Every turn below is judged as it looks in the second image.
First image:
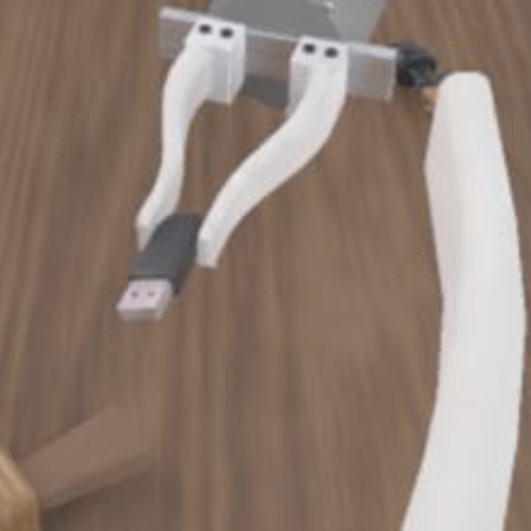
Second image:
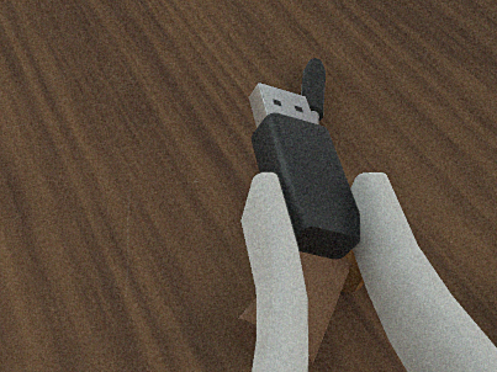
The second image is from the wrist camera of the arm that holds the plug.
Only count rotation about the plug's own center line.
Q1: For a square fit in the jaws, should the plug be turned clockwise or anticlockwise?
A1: Anticlockwise
